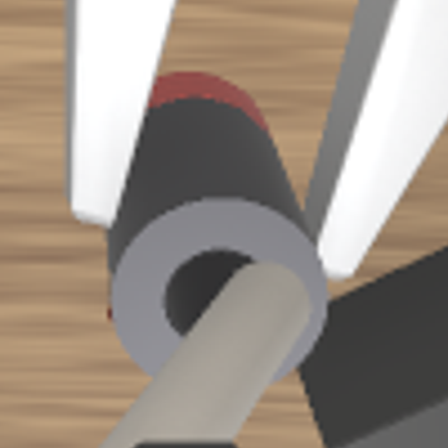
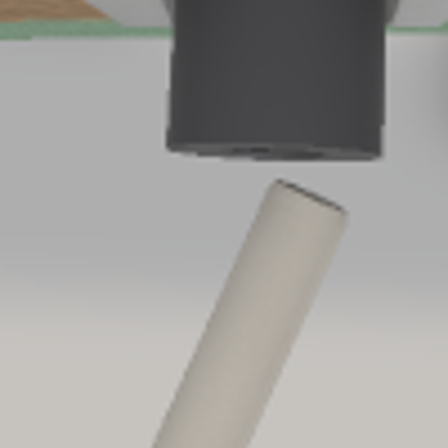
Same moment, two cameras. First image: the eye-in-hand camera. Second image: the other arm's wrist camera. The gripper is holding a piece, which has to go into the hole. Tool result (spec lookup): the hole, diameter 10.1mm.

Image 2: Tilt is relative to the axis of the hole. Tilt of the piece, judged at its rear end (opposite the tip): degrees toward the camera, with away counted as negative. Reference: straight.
-8.0°
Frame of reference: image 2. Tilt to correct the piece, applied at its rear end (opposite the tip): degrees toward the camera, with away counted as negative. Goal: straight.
8.0°
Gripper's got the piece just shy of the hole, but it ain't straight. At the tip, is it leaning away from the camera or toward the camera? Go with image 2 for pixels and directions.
Toward
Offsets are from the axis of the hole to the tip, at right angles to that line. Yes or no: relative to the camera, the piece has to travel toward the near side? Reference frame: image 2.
No
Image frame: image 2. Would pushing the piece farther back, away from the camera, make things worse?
No
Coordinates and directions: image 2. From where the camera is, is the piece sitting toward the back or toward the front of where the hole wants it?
front
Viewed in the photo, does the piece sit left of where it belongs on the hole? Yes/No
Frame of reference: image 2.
No
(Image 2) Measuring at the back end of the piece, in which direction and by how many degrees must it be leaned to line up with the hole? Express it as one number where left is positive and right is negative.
-22.2°
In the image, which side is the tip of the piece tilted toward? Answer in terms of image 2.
Right
